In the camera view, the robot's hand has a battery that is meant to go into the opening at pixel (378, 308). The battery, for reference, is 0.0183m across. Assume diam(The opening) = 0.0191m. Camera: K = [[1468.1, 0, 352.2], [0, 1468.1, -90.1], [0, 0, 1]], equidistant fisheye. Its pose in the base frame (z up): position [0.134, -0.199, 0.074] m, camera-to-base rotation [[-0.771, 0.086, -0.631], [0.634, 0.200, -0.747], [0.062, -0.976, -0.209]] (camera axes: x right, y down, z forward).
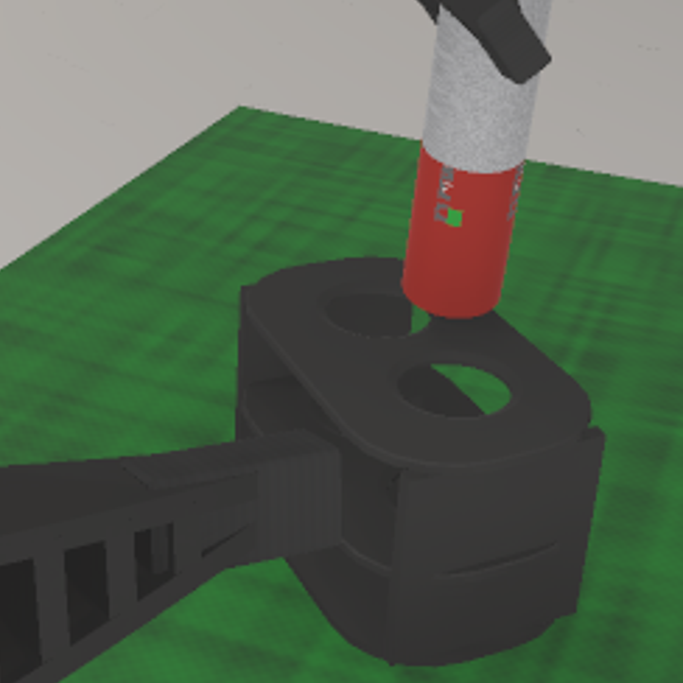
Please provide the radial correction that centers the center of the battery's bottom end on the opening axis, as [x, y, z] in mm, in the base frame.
[12.0, -6.1, 0.0]
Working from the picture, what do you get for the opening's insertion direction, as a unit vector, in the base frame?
[0.00, 0.00, -1.00]
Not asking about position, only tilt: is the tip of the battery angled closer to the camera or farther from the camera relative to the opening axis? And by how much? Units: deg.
Farther, 9 degrees
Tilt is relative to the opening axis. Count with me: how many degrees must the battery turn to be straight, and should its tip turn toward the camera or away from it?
9 degrees, toward the camera.
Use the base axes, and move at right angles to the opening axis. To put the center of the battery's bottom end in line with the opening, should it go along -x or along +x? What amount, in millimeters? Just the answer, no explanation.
+x, 12 mm
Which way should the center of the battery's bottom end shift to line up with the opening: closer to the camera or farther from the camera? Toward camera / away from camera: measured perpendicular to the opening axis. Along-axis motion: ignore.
Closer
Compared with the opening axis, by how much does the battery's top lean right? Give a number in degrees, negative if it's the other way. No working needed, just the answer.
3
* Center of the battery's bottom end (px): (451, 289)
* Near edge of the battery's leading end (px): (449, 319)
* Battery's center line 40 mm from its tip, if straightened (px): (470, 85)
